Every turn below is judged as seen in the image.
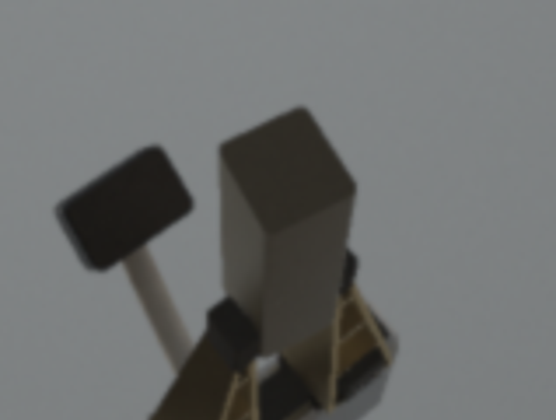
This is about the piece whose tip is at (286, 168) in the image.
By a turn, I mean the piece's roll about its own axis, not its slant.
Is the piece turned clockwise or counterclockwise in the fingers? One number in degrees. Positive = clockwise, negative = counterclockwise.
10
